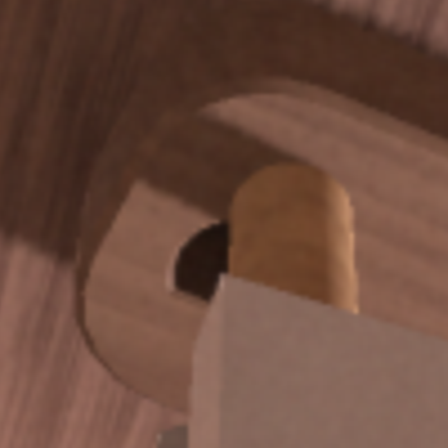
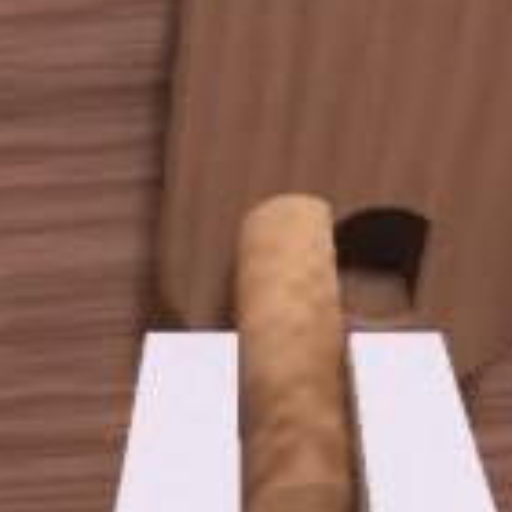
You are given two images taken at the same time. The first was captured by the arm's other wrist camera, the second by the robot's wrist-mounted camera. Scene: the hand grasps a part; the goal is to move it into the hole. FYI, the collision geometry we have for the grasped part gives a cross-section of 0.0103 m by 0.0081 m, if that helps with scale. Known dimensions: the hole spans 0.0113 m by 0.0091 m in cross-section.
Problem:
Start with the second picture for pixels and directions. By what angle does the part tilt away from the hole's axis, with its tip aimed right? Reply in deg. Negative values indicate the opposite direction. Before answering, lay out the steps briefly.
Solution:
Tip at [293, 248]
30 mm back along its center line: [307, 453]
If it were straight, that would be at [307, 453]
The difference has a component of 0.0 px left
At about 13.84 px/mm, that's 0.0 / 13.84 = 0.0 mm
Its rear end leans asin(0.0 / 30) = 0° that way
=> 0
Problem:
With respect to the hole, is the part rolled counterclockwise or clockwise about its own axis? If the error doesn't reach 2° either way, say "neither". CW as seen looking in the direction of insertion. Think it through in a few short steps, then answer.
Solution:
Across its tip, its midline runs from [246, 248] to [339, 248]
Matched to the hole, that would run from [246, 243] to [339, 252]
So it's rolled about 6° counterclockwise
=> Counterclockwise
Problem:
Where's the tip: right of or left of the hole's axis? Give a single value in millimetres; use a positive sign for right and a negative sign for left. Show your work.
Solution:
Tip at [293, 248], hole at [381, 268]
Gap along the axis ≈ 0.1 mm
Pushed straight in, it lands at [293, 247]
Its miss has a component of 85.6 px left
Scale that way ≈ 11.53 px/mm
Offset = 85.6 / 11.53 = 7.4 mm
=> -7.4
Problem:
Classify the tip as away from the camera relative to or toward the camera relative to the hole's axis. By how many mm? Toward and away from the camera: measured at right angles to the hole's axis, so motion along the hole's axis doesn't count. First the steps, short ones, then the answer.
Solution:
The second picture: tip at [293, 248], hole at [381, 268]
The first picture: tip at [291, 215], hole at [237, 280]
Let g be the gap along the axis, d the offset away from the second picture's camera, and s the offset to the right in the second picture
s ≈ -7.4 mm
In the second picture it looks -3.0 mm out along the axis: 0.51 g + 0.86 d + 0.04 s = -3.0
In the first picture it looks -5.3 mm out along the axis: 0.6 g - 0.14 d + 0.79 s = -5.3
Solving: g = 0.2 mm, d = -3.2 mm
=> 3.2 mm toward
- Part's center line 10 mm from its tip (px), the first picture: [292, 291]
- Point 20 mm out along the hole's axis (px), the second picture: [401, 398]
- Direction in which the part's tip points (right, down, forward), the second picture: [0.00, -0.61, 0.80]
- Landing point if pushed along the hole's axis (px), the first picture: [291, 214]
